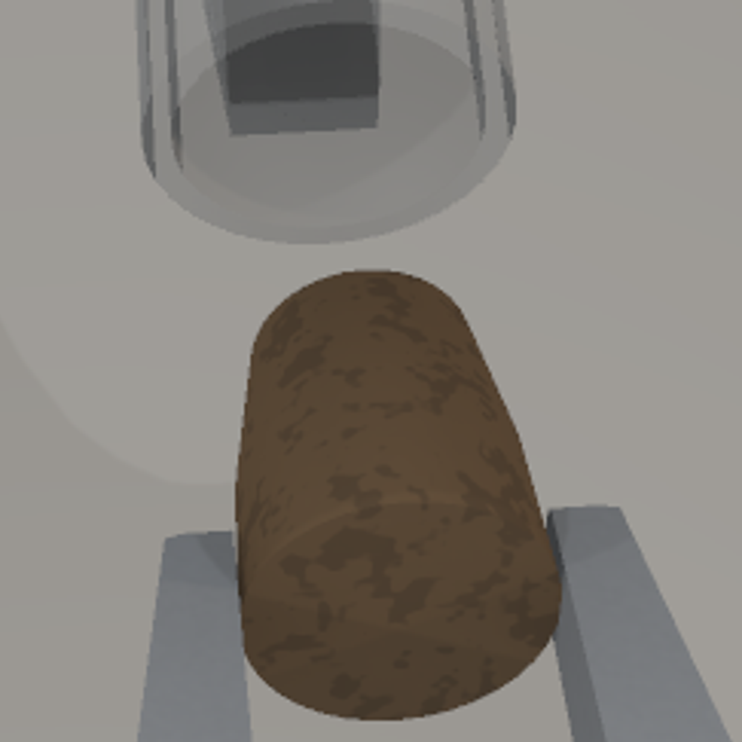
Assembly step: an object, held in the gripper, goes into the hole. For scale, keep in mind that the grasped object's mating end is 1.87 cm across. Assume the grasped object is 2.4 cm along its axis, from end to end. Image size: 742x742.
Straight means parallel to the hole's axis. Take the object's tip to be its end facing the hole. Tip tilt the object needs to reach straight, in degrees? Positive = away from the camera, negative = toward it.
-16°
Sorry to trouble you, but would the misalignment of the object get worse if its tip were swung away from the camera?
Yes
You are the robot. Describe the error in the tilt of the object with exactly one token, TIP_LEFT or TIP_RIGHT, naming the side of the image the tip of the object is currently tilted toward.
TIP_LEFT
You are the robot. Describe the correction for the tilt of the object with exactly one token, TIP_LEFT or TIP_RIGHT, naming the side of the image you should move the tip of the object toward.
TIP_RIGHT
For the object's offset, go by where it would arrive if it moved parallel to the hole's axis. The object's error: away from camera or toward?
Away from the camera.
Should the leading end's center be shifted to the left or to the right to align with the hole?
Left
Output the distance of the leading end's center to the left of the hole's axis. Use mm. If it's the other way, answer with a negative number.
-0.8
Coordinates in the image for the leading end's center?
(361, 358)
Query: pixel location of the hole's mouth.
(328, 131)
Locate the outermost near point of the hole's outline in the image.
(318, 24)
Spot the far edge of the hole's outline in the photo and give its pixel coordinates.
(337, 225)
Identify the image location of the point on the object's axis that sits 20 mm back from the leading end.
(393, 571)
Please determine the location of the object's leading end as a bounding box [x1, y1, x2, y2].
[251, 269, 471, 439]
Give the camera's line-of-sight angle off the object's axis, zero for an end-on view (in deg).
42°
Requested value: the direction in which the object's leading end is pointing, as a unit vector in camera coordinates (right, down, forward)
[-0.06, -0.77, 0.63]
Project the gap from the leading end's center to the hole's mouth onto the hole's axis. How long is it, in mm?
4.3 mm
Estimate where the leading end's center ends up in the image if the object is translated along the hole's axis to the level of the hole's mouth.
(356, 305)
